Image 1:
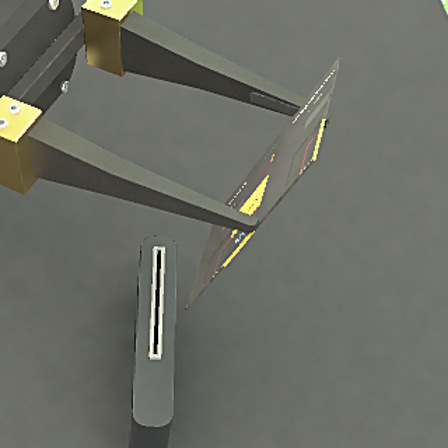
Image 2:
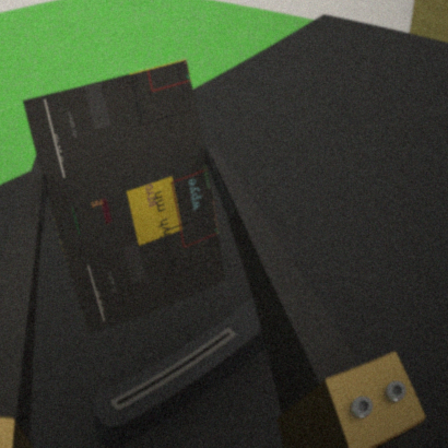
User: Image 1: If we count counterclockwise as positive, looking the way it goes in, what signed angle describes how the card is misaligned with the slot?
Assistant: -14°
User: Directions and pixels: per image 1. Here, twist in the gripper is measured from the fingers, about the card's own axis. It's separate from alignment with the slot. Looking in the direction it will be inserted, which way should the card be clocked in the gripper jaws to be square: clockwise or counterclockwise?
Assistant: Clockwise
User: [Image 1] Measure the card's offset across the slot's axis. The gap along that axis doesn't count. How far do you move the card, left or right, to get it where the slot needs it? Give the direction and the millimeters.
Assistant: 15.7 mm left
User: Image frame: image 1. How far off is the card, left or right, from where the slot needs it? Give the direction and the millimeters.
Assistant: 15.7 mm right
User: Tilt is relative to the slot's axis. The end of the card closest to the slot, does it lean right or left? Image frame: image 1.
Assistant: It leans left.
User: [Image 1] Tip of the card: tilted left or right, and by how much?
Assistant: Left by 22°
